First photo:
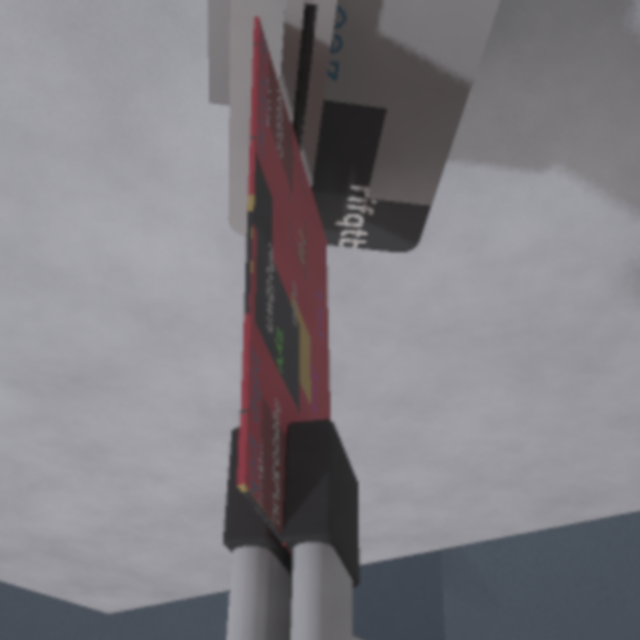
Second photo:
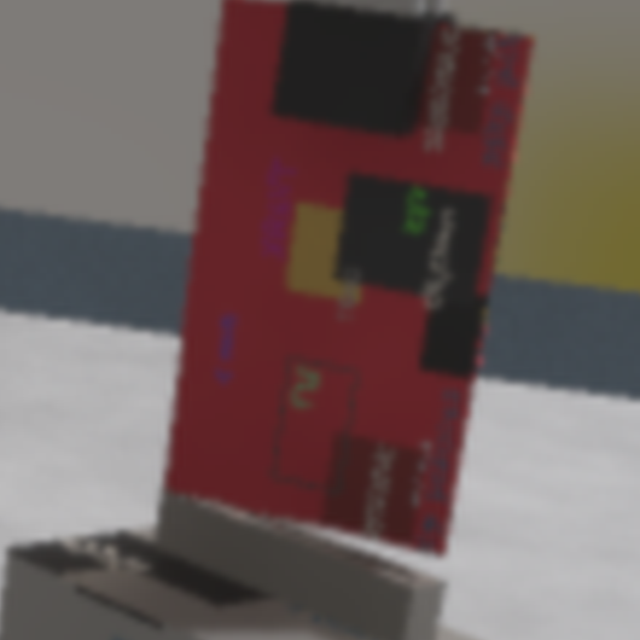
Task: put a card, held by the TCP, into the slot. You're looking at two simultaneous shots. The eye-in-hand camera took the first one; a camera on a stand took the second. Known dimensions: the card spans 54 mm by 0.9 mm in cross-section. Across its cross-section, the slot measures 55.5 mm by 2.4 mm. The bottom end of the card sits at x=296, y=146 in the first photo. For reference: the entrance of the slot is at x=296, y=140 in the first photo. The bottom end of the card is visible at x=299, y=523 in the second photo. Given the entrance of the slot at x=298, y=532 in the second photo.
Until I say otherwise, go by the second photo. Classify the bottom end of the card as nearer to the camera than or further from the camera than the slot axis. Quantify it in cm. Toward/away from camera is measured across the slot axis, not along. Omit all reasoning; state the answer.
0.0 cm
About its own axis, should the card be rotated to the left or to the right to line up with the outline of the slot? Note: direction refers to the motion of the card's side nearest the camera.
left
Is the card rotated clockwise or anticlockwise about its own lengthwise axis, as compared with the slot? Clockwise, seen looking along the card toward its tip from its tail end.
anticlockwise
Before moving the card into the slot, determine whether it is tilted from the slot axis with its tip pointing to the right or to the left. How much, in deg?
1° right
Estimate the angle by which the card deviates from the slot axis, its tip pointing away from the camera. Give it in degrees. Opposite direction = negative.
+1
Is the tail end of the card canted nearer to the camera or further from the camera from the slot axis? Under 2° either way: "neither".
neither
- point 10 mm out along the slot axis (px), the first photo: x=294, y=177
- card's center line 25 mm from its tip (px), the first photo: x=296, y=244
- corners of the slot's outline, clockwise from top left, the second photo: x=184, y=489, x=193, y=488, x=422, y=578, x=412, y=579
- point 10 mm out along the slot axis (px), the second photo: x=307, y=476
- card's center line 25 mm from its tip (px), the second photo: x=320, y=383
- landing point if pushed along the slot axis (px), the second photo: x=298, y=532
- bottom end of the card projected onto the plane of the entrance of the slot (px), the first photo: x=296, y=140
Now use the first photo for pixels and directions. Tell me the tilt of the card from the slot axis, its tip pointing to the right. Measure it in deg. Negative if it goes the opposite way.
-2
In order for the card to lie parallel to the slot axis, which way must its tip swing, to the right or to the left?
right
